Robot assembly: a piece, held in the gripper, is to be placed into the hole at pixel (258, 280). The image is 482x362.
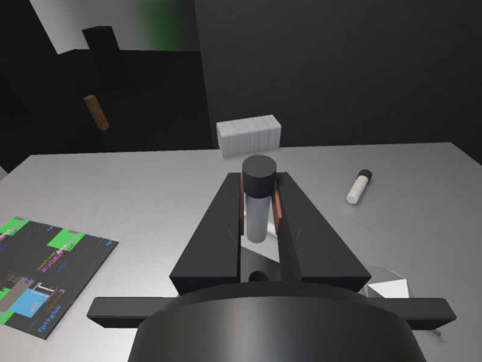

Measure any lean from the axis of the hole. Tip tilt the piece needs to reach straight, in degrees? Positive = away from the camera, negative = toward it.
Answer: -2°
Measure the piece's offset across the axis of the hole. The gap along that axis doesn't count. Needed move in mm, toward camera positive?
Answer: 13 mm
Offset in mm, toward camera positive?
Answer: -13 mm
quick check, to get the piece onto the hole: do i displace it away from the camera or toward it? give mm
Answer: toward the camera, 13 mm
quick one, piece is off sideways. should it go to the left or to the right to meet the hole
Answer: to the right
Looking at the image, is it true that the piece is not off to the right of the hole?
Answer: Yes
